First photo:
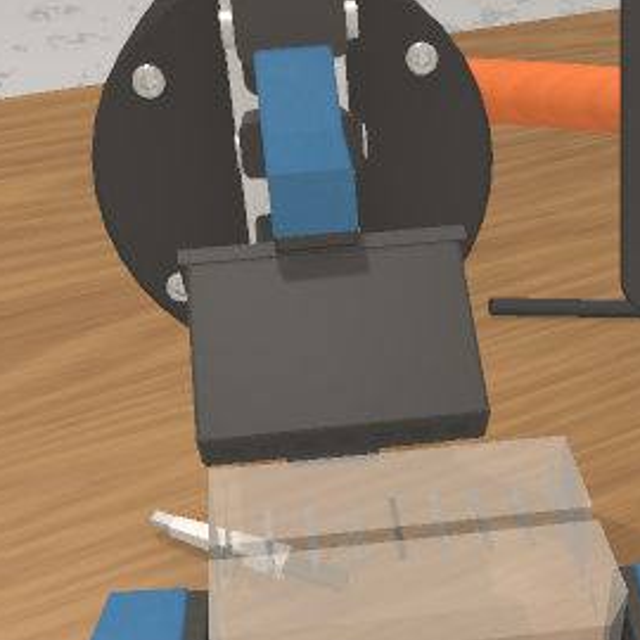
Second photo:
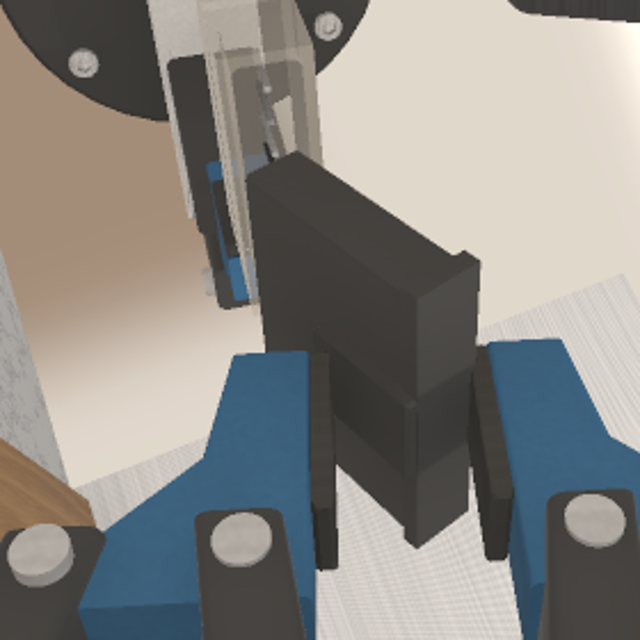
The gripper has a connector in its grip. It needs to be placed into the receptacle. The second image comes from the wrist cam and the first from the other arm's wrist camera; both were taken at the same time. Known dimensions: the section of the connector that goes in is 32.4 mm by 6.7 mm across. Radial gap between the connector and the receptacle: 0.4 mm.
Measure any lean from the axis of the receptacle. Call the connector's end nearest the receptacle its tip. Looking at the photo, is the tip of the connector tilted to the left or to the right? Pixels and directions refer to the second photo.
To the left.
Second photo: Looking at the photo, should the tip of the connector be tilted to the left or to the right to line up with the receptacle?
To the right.
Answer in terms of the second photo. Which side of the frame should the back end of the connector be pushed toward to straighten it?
Left
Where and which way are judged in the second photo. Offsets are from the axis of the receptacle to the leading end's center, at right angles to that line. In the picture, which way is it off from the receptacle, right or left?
left
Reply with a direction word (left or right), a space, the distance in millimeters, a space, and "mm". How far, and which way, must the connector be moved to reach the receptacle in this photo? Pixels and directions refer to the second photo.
right 3 mm
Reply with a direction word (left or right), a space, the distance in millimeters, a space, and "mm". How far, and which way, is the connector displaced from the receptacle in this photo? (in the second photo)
left 3 mm
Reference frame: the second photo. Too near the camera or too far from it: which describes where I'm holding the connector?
Too far from it.
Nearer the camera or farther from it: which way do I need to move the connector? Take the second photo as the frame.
Nearer the camera.
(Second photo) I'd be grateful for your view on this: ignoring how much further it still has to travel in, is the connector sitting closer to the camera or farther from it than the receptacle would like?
farther
